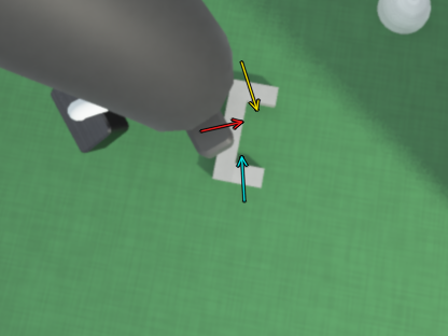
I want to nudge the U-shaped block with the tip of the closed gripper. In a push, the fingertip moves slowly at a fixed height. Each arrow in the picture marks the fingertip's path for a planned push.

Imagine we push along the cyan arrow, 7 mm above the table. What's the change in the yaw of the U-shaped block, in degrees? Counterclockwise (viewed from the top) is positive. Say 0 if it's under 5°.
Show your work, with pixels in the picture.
The push goes from (244, 201) to (241, 157).
In the picture, it goes mostly up.
The center of mass is at (240, 131).
The push's line passes through the center of mass.
Pushing up, through the center of mass, slides it with almost no turn.
Answer: 0
